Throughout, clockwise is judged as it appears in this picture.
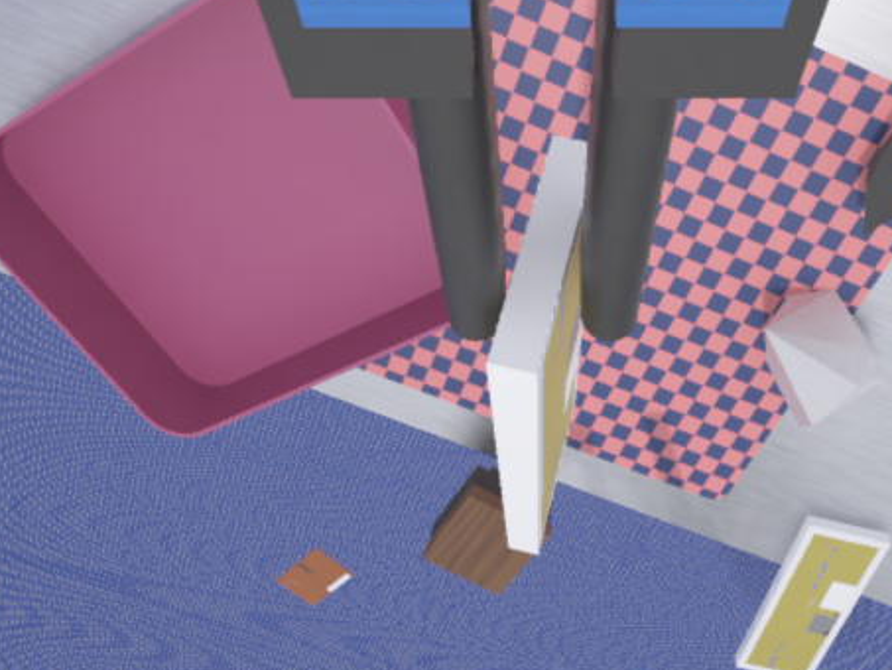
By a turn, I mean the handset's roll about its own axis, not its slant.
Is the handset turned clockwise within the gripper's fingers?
Yes
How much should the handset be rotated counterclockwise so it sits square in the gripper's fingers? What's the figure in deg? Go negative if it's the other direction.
14
